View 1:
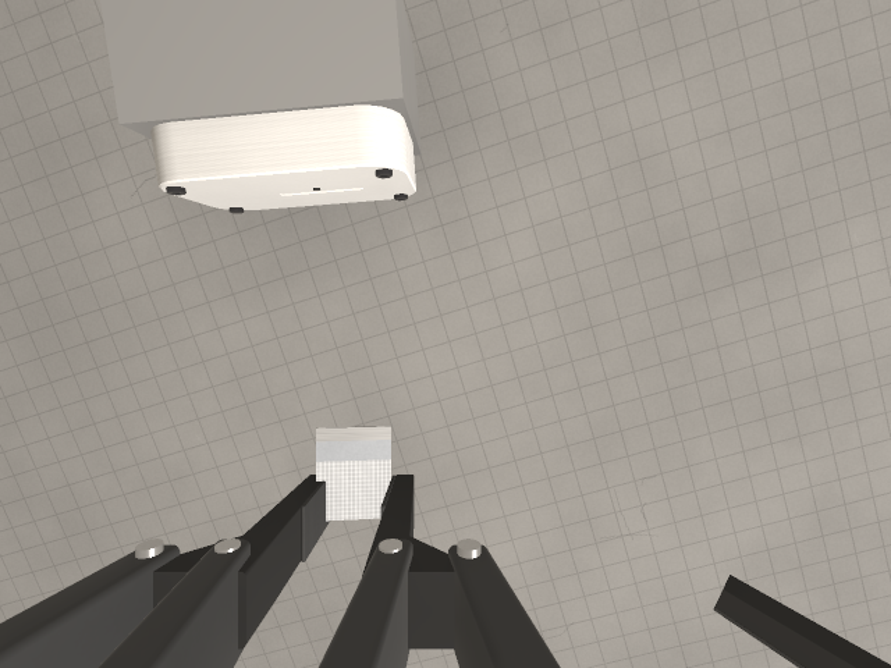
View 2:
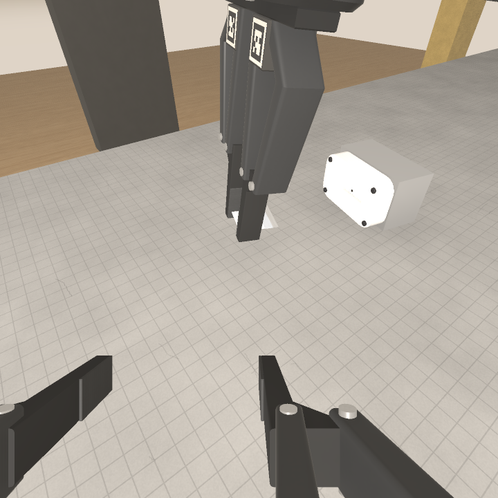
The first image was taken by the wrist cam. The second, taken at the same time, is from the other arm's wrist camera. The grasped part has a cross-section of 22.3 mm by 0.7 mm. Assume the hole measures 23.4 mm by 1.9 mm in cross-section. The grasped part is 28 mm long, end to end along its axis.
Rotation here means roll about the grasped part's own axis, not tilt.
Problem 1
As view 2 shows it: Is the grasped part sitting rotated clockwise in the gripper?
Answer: Yes
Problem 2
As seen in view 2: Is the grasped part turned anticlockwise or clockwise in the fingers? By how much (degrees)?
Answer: 6° clockwise
